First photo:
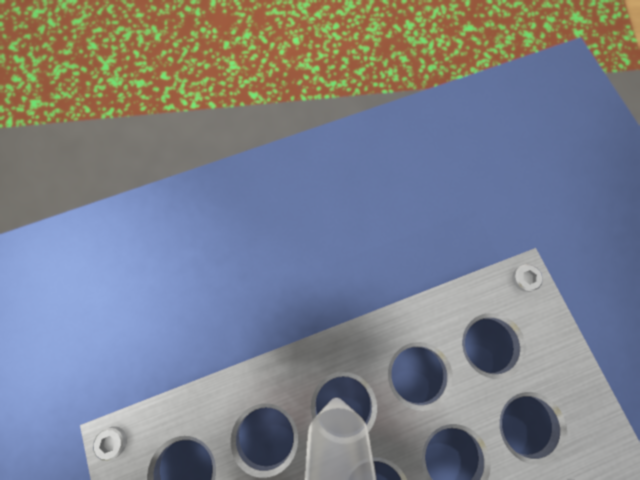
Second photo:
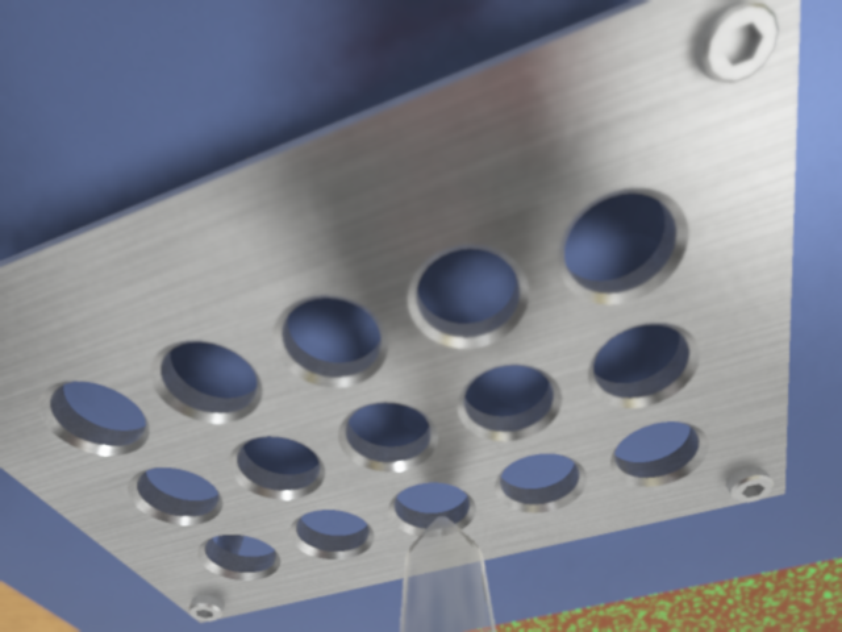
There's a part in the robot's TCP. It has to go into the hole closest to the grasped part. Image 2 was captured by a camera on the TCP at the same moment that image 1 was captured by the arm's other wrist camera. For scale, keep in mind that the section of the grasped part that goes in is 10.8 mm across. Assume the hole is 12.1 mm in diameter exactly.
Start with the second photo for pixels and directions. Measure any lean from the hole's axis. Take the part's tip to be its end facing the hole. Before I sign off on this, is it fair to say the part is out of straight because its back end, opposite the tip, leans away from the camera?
No
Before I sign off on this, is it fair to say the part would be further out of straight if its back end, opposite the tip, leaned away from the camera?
No
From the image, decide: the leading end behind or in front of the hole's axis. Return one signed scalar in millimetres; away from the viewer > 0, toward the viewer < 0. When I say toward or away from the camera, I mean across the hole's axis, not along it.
1
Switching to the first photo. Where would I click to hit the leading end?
(336, 404)
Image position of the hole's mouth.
(343, 407)
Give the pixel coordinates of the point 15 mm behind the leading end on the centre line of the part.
(339, 456)
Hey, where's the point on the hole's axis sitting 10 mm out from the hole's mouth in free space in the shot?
(345, 415)
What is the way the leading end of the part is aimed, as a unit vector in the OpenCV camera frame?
[-0.01, -0.17, 0.99]
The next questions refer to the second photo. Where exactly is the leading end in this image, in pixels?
(442, 524)
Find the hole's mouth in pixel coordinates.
(432, 511)
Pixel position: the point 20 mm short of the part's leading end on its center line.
(446, 622)
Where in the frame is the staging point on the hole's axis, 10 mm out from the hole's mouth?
(433, 573)
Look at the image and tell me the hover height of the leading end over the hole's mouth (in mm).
2 mm
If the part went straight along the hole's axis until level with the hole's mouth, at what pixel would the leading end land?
(441, 514)
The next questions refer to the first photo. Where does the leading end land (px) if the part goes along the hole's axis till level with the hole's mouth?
(336, 402)
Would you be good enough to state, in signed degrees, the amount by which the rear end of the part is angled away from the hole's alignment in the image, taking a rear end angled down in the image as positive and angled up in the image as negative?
+24.2°
